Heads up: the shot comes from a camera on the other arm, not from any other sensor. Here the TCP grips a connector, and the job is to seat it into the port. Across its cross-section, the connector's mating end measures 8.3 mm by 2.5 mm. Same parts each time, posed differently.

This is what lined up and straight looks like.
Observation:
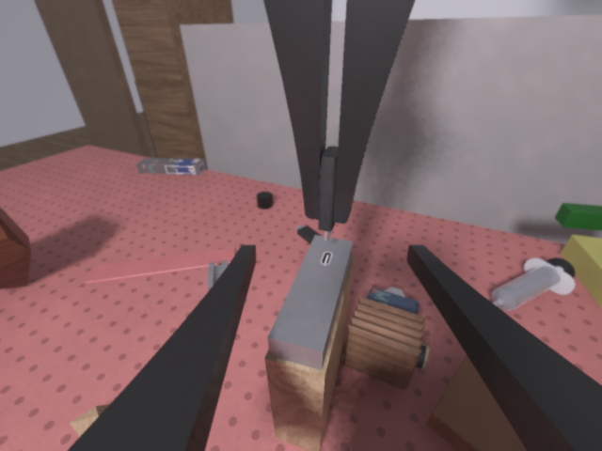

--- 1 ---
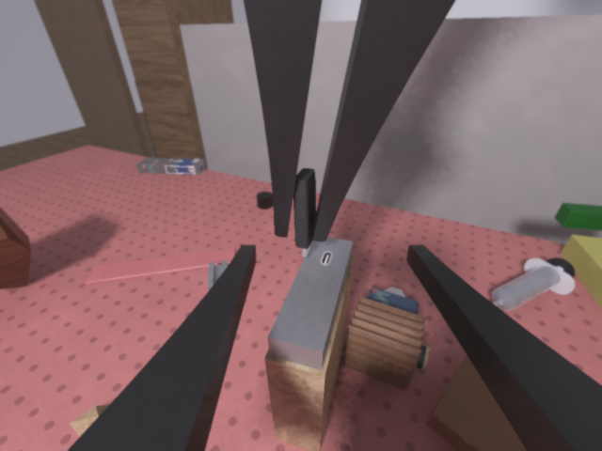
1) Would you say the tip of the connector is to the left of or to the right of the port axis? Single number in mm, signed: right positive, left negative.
-9.7

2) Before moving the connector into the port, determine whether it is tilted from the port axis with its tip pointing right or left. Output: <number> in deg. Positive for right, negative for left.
1.0

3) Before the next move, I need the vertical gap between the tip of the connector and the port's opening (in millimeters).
3.8

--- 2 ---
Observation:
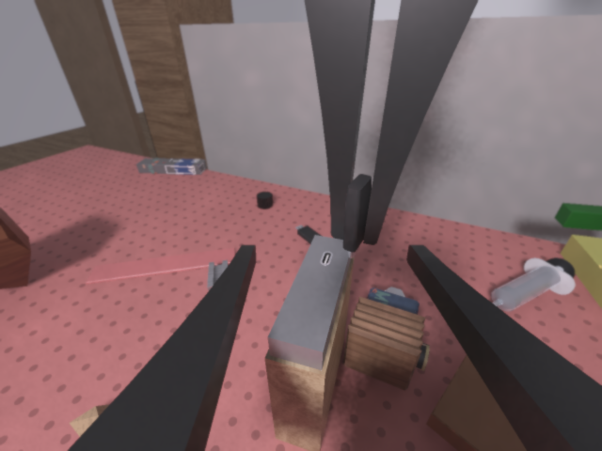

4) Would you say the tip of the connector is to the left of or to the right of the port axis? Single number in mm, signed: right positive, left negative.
12.6

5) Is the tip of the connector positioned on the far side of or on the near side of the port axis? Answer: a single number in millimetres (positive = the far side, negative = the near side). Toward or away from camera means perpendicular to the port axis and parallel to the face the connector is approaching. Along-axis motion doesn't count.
3.3

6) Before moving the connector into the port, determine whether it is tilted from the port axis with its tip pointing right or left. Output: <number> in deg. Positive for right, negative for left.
1.6

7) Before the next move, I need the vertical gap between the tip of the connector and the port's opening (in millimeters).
2.1

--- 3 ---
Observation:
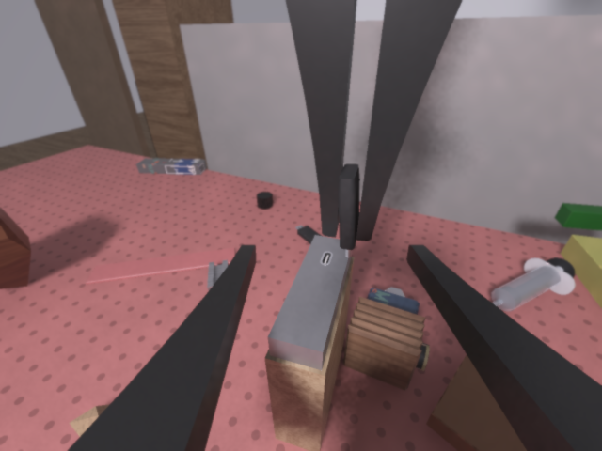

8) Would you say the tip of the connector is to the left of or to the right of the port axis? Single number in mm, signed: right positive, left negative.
10.3

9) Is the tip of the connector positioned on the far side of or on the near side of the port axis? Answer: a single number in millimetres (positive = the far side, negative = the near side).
-4.7

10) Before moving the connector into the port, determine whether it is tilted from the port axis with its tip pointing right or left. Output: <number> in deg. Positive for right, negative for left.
4.9

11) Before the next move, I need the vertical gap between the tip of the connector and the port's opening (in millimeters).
8.7

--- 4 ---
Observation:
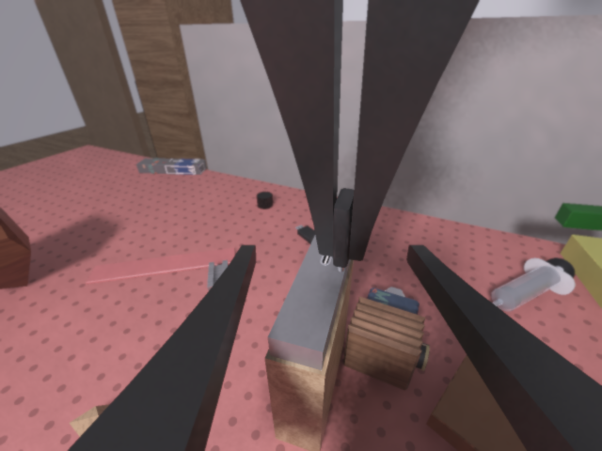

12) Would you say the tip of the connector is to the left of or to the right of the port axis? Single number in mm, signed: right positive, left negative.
7.6

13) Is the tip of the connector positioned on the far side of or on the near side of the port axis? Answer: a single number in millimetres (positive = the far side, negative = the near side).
-5.1

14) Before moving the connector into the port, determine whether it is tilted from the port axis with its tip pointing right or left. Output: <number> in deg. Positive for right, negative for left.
2.4

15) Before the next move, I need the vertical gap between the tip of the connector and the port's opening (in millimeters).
0.9

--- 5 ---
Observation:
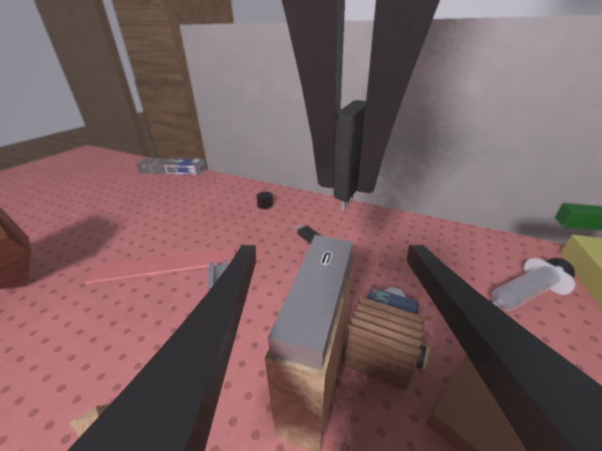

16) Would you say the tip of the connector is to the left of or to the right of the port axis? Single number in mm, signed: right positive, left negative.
7.2

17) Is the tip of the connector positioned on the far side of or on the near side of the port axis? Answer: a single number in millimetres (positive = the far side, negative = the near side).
-3.6

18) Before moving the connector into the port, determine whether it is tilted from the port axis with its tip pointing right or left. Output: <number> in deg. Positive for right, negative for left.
1.2

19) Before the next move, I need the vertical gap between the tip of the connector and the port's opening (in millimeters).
31.7

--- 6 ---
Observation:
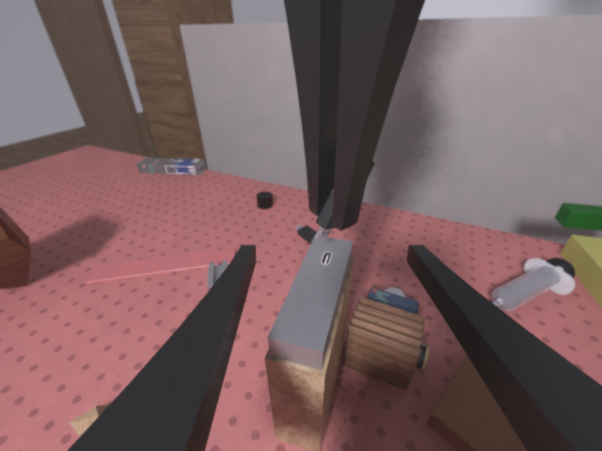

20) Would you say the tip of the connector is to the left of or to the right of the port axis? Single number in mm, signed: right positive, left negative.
-3.2

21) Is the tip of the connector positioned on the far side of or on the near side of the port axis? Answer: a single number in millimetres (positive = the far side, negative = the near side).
-1.9

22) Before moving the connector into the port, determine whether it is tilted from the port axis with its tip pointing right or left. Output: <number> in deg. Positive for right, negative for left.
-24.6

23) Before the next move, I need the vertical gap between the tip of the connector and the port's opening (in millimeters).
13.1

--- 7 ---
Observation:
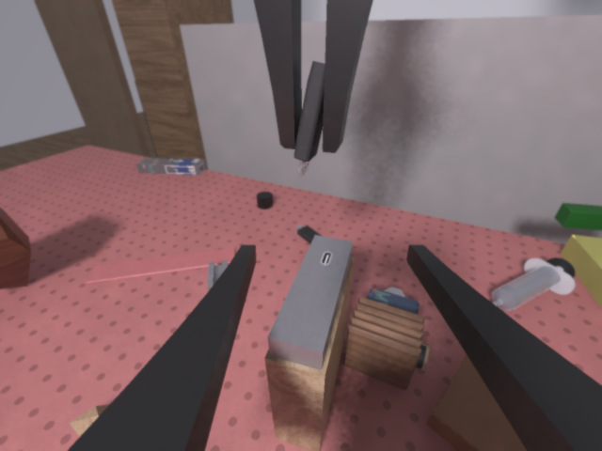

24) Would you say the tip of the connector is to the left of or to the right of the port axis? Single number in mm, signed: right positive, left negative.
-11.4

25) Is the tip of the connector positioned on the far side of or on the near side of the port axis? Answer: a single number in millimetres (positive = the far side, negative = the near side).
1.2

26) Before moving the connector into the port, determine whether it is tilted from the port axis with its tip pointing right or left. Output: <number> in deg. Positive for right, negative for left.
-11.1

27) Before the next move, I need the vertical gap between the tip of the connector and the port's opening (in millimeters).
42.9
